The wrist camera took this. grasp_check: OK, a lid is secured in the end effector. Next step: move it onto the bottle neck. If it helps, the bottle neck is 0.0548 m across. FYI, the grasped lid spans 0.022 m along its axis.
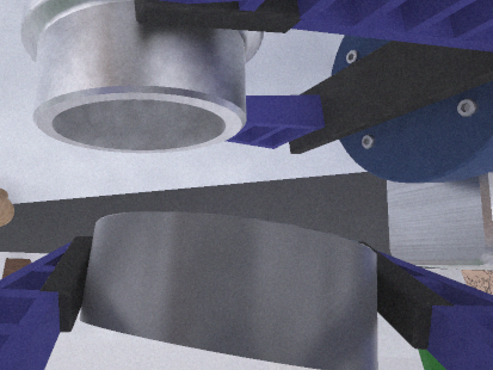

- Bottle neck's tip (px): (137, 129)
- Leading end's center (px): (224, 243)
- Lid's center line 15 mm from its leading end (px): (218, 310)
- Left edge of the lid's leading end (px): (98, 226)
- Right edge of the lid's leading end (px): (365, 262)
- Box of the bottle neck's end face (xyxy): [37, 93, 241, 153]
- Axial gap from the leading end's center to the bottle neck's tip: 0.0292 m
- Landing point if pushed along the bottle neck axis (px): (222, 122)
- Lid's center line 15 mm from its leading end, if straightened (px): (225, 311)
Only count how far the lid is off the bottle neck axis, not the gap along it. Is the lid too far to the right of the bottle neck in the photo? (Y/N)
Y
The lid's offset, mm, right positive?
21.2 mm
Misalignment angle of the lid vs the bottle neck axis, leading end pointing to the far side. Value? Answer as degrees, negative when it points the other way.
7
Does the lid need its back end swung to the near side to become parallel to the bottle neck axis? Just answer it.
No
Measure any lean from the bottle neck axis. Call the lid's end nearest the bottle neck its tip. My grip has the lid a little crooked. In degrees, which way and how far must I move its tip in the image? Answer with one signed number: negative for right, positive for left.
6°
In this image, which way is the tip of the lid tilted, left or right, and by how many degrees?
Right, 6 degrees
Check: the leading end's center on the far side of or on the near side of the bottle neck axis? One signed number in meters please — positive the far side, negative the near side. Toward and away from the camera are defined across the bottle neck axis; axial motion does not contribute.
-0.0051
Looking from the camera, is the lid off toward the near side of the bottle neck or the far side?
Near side
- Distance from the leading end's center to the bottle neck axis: 0.0218 m
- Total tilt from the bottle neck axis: 9 degrees
